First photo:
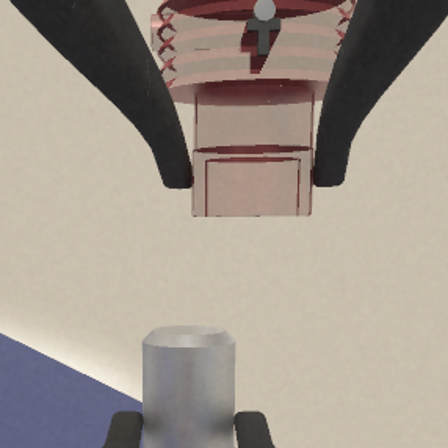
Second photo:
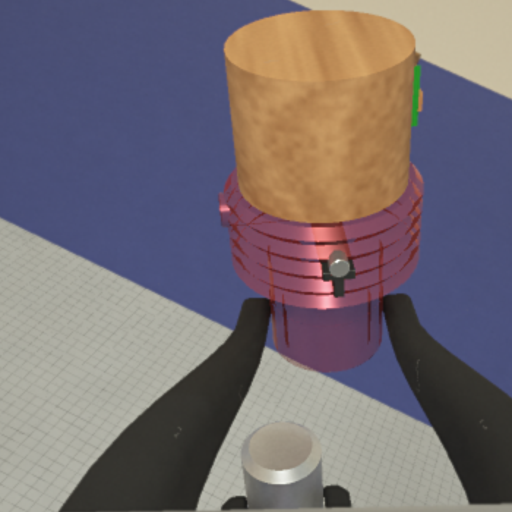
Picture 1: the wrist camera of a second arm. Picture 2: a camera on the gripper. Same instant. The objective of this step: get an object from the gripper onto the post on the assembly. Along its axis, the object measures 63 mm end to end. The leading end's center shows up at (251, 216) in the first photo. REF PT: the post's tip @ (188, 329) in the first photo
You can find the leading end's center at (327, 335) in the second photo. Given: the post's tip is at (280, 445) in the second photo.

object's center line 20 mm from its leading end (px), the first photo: (253, 107)
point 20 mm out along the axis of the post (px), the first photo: (189, 221)
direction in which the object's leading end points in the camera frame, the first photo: [0.01, 0.97, 0.25]
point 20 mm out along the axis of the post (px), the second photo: (274, 380)
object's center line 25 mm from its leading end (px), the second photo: (324, 238)
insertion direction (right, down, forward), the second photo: [0.04, 0.77, 0.64]
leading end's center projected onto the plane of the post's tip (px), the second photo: (329, 403)
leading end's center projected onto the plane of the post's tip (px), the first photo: (249, 322)
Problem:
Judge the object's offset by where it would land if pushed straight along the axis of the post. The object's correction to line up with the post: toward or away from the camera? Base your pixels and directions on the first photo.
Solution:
Toward
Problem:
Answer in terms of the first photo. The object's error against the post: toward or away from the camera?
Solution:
Away
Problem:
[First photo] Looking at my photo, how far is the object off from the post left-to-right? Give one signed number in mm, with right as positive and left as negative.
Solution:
+11.9 mm
